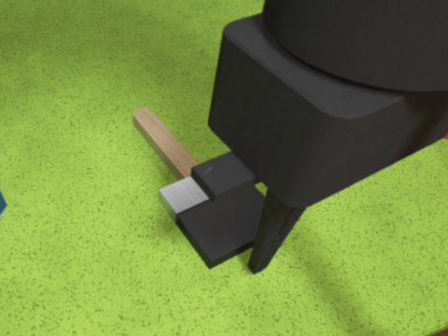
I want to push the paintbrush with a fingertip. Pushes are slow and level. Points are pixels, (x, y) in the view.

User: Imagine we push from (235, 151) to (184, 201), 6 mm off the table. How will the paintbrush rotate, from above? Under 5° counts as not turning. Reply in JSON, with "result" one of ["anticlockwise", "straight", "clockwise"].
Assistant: {"result": "anticlockwise"}
